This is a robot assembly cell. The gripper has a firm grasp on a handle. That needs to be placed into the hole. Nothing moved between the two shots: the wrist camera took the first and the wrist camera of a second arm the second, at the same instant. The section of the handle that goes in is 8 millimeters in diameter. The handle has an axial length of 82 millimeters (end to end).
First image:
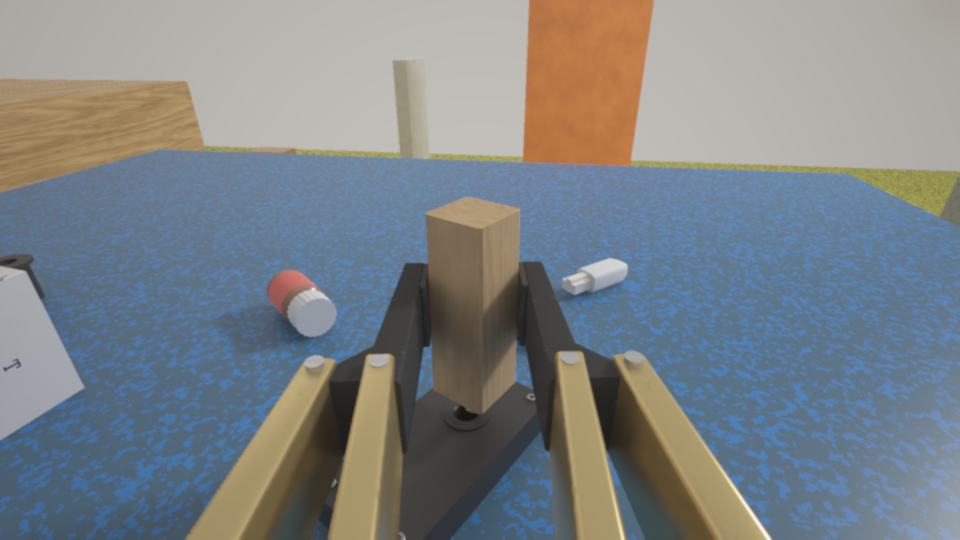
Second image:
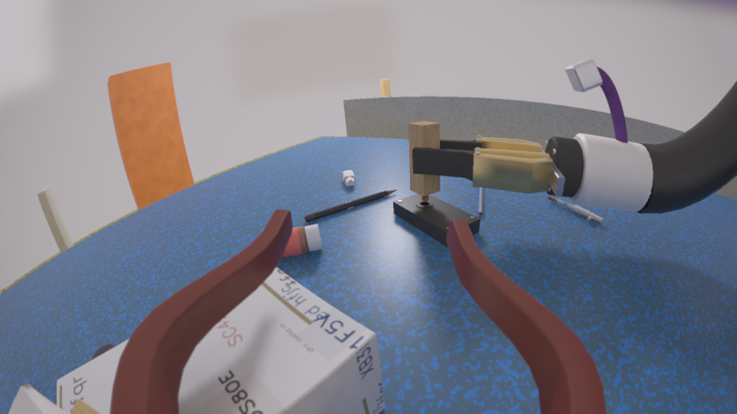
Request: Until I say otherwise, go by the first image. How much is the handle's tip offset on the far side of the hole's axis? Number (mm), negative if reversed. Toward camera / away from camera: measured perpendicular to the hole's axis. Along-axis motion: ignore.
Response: 0.1
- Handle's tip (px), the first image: (474, 406)
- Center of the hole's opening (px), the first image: (466, 411)
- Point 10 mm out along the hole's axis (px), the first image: (466, 392)
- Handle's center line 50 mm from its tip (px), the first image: (474, 297)
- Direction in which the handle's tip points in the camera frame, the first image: [0.00, 0.89, 0.46]
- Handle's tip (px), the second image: (425, 200)
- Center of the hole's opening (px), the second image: (424, 203)
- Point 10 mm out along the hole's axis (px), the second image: (424, 194)
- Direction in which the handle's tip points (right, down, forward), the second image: [0.08, 0.90, 0.43]
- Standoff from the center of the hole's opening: 2.5 mm
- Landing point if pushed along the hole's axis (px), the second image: (425, 202)
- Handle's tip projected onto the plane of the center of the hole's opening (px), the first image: (474, 411)

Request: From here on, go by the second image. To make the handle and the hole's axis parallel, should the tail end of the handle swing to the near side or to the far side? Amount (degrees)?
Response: 0°
